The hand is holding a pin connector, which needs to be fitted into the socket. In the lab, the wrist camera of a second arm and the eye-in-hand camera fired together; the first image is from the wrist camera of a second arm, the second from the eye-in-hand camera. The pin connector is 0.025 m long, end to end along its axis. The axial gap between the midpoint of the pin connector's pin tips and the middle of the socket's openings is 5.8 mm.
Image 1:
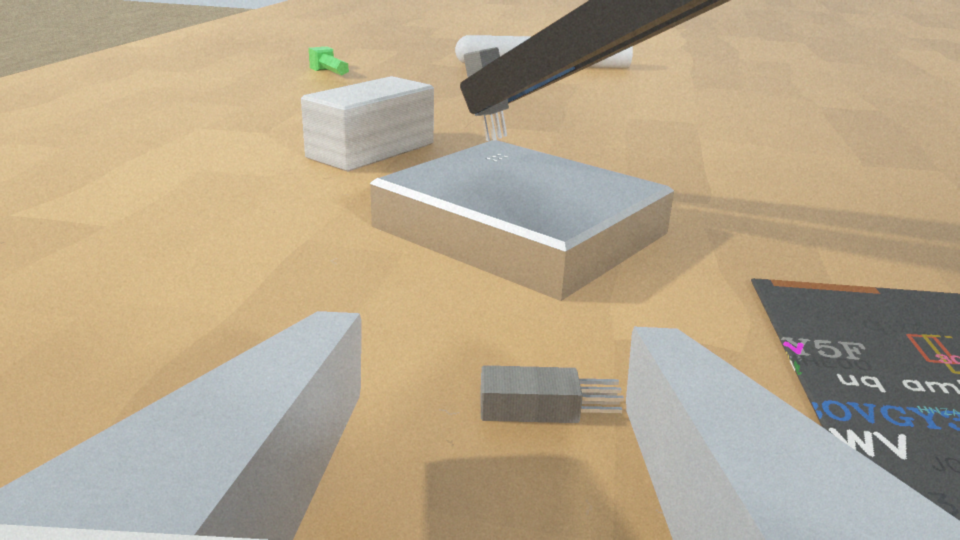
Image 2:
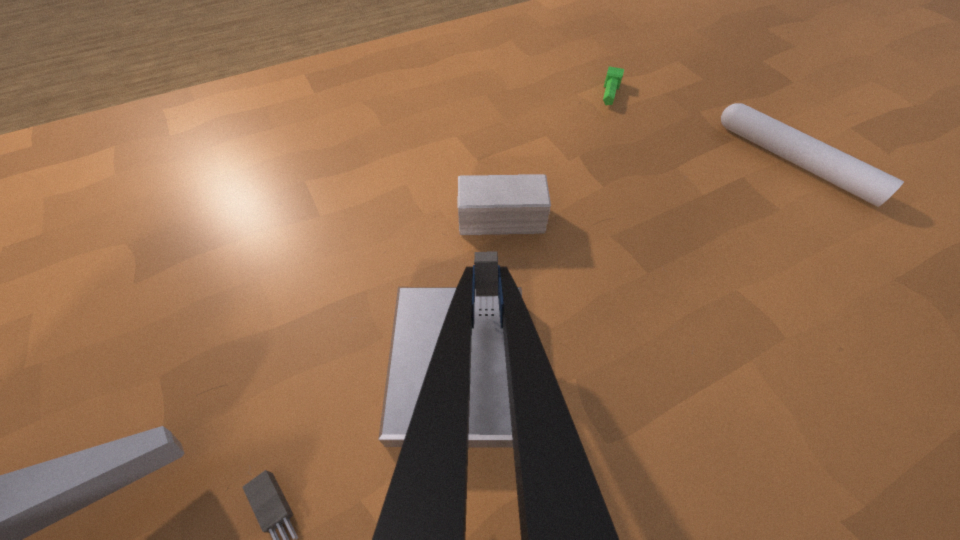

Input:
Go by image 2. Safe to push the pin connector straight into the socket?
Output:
Not yet. Tilt the pin connector's rear end 15° toward the viewer, pivoting on its tip. Then slide it straight in.
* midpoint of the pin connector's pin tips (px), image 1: (496, 138)
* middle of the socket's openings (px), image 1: (496, 157)
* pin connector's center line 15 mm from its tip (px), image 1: (487, 87)
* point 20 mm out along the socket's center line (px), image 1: (499, 90)
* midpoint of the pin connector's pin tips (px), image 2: (486, 305)
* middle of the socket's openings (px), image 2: (486, 311)
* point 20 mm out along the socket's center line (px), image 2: (487, 286)
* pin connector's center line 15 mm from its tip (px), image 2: (486, 277)
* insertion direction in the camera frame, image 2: [0.00, 0.56, 0.83]
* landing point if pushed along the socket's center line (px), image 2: (486, 311)
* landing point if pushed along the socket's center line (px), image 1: (496, 157)
